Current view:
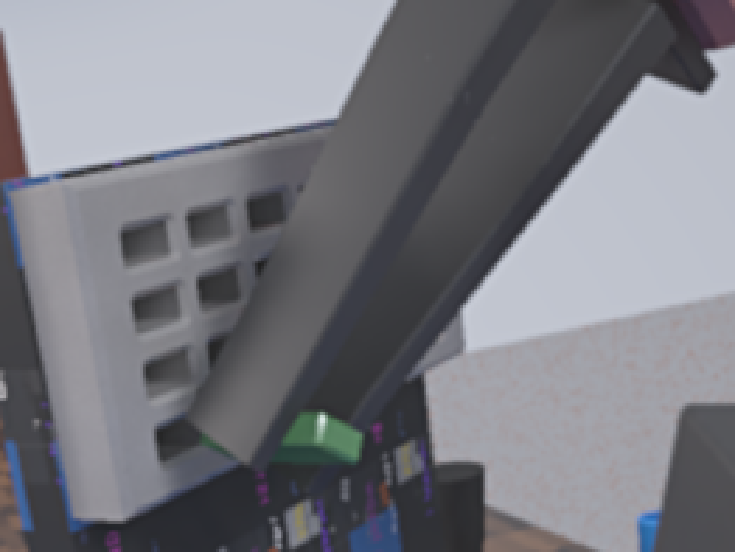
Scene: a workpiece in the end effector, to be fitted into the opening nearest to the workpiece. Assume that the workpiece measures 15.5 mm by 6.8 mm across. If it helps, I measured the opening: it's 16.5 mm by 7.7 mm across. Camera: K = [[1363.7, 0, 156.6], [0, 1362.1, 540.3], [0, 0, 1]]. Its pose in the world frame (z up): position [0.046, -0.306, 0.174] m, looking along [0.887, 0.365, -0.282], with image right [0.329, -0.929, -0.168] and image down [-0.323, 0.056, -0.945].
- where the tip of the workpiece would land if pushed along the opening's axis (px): (187, 438)
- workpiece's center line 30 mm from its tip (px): (339, 438)
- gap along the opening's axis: 9.6 mm
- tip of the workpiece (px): (222, 438)

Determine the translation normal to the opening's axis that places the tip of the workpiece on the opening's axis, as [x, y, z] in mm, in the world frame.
[-1.1, 0.4, 0.6]
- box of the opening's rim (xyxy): [157, 410, 207, 464]

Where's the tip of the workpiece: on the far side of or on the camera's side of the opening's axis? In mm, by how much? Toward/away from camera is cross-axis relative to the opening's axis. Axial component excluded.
far side, 1.3 mm

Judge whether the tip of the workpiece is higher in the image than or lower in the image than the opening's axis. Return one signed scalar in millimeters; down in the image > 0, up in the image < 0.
0.2
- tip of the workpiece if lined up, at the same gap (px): (218, 437)

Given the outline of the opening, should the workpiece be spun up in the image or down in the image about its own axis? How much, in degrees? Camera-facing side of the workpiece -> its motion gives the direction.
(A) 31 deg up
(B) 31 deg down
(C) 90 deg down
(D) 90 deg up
B

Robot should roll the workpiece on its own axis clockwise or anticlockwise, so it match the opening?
anticlockwise

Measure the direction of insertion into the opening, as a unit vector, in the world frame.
[0.32, 0.95, 0.00]

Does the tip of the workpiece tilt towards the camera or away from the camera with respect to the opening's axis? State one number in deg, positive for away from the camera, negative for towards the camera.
1
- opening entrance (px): (183, 437)
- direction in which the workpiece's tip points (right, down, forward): [-0.76, -0.05, 0.65]

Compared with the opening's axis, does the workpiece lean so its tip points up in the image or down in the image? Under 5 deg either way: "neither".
neither
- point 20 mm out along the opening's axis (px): (257, 437)

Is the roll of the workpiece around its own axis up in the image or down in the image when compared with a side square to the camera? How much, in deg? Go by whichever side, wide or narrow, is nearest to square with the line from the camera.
up, 15 deg
